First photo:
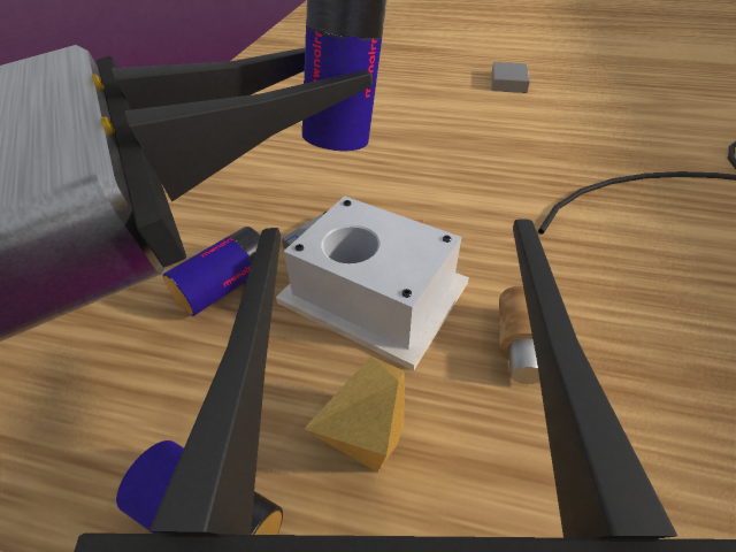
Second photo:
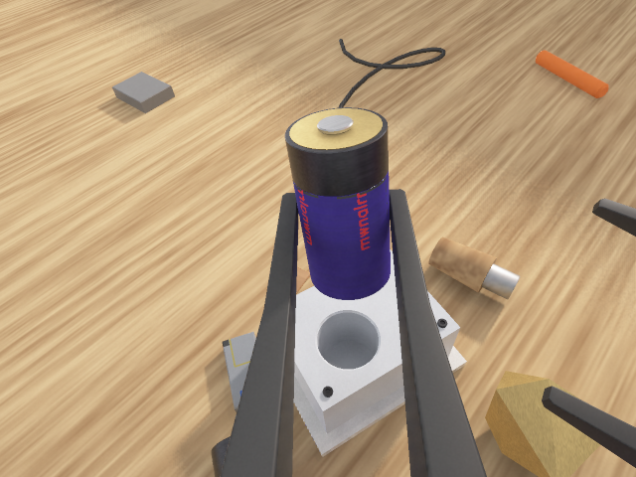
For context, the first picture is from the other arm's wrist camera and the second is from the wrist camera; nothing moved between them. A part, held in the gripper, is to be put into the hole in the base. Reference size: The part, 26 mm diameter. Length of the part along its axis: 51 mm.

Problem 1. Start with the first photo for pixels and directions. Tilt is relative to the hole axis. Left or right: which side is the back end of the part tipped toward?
Right

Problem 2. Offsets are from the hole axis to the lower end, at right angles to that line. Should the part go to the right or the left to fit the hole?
It should go to the right.

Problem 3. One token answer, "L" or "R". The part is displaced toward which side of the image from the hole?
L

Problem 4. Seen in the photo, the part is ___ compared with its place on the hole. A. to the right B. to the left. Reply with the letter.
B

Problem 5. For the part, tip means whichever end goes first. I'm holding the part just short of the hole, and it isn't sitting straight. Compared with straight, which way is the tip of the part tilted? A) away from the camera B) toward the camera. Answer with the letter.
B

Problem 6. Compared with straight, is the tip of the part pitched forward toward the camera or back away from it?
The tip is pitched forward toward the camera.

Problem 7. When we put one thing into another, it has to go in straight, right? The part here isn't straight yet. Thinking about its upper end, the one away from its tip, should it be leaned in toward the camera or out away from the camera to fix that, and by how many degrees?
In toward the camera, 8 degrees.

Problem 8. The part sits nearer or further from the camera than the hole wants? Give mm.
Nearer, 3 mm.
